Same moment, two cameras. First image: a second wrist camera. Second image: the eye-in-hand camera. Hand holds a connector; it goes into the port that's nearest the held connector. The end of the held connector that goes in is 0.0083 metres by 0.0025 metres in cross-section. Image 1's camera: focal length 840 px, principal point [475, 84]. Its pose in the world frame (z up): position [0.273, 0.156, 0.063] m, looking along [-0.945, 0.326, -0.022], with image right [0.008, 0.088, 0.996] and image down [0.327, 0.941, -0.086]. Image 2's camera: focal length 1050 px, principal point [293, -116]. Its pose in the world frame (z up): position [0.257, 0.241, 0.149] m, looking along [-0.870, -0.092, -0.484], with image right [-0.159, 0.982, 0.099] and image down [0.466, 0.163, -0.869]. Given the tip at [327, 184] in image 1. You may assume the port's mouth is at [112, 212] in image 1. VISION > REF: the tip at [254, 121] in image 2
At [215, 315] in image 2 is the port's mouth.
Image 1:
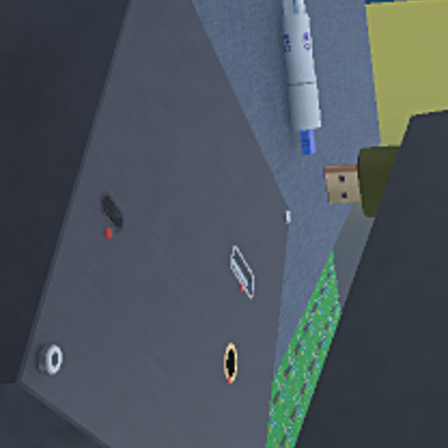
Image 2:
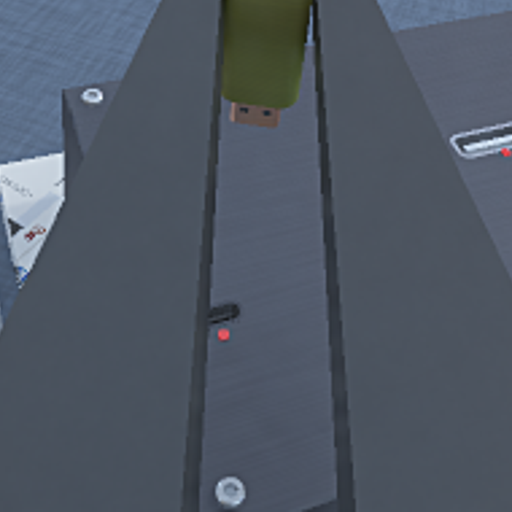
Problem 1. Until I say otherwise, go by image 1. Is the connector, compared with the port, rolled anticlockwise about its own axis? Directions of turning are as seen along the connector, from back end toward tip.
No

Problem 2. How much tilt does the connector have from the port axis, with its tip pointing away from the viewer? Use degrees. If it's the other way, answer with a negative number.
1

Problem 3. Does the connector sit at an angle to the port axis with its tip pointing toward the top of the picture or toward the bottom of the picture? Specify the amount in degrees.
1 degree up

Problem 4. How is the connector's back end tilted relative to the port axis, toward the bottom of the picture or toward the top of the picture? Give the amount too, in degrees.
1 degree down

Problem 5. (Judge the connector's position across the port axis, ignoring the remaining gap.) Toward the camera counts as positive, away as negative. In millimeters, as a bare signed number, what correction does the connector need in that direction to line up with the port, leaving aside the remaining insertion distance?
8.8

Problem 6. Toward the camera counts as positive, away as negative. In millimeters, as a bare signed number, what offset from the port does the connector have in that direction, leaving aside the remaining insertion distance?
-8.8

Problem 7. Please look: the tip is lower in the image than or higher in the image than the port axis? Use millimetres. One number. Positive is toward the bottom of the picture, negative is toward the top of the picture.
-1.8

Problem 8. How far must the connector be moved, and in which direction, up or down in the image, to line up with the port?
1.8 mm down
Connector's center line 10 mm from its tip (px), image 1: [378, 181]
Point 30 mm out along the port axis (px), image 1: [273, 198]
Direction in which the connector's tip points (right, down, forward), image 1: [-1.00, 0.07, 0.04]
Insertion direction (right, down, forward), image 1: [-1.00, 0.09, 0.02]
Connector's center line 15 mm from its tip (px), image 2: [263, 51]
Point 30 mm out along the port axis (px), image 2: [227, 192]
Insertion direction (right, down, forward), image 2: [-0.10, 0.87, 0.48]
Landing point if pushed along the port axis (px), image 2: [237, 278]
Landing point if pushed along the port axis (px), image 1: [133, 201]

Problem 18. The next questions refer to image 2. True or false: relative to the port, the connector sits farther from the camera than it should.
True

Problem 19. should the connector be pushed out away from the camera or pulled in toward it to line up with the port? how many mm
pulled in toward the camera, 8.4 mm
